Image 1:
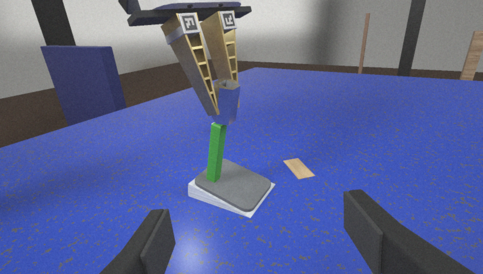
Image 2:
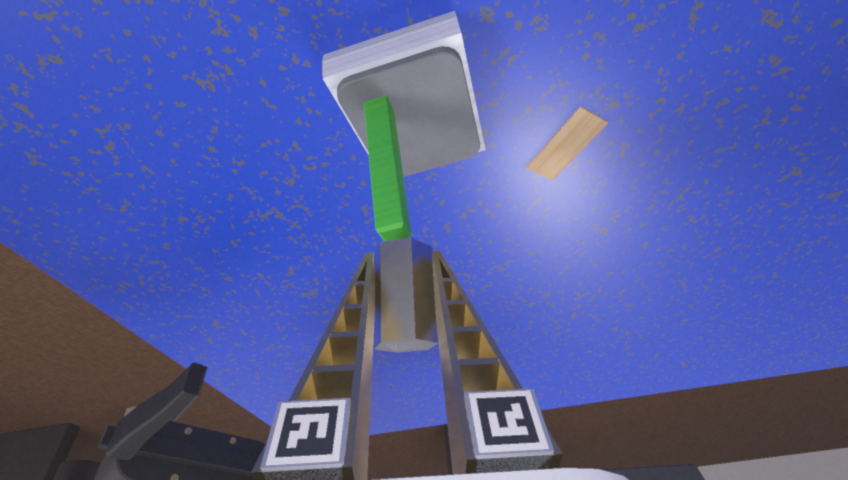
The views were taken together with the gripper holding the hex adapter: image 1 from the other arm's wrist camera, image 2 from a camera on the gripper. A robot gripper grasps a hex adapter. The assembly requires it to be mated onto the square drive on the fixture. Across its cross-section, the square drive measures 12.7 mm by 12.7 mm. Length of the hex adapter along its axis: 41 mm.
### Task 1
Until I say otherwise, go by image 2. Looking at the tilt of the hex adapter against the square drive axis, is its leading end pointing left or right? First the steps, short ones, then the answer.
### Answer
Leading end at (402, 249)
30 mm back along its center line: (404, 319)
If it were straight, that would be at (411, 316)
The difference has a component of 6.5 px left
At about 2.54 px/mm, that's 6.5 / 2.54 = 2.6 mm
Its rear end leans asin(2.6 / 30) = 5° that way, so its leading end points right
=> right

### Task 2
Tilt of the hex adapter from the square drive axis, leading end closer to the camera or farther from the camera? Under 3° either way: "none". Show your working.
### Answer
If it were straight, the hex adapter would be seen about 62° from end-on
It's seen about 66° from end-on
Its rear end leans 66 - 62 = 4° farther from the camera, so its leading end points closer to the camera
=> closer

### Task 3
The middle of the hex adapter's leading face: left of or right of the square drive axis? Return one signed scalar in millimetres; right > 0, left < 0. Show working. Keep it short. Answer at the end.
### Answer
Leading end at (402, 249), square drive at (394, 235)
Gap along the axis ≈ 5.9 mm
Pushed straight on, it lands at (401, 237)
Its miss has a component of 6.3 px right
Scale that way ≈ 2.33 px/mm
Offset = 6.3 / 2.33 = 2.7 mm
=> 2.7

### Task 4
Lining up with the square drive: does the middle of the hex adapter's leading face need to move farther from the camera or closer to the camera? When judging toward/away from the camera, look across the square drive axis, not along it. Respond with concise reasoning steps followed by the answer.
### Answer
Image 2: leading end at (402, 249), square drive at (394, 235)
Image 1: leading end at (223, 118), square drive at (219, 123)
Let g be the gap along the axis, d the offset away from image 2's camera, and s the offset to the right in image 2
s ≈ 2.7 mm
In image 2 it looks 6.5 mm out along the axis: 0.87 g + 0.5 d = 6.5
In image 1 it looks 5.1 mm out along the axis: 0.88 g - 0.34 d + 0.33 s = 5.1
Solving: g = 5.9 mm, d = 2.8 mm
=> closer
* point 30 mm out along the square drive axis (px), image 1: (222, 97)
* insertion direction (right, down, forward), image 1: [-0.14, 0.85, 0.51]
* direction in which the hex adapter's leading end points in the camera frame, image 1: [-0.13, 0.79, 0.60]
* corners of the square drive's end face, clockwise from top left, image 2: (378, 232), (402, 226), (409, 237), (386, 243)
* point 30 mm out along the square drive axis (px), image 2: (402, 301)
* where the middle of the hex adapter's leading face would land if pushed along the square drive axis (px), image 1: (223, 123)

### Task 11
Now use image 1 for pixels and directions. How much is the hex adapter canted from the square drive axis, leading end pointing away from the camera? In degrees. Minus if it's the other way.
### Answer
6

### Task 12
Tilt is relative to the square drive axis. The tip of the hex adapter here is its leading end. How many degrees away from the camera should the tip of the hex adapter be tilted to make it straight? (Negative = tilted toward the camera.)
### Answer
-6°
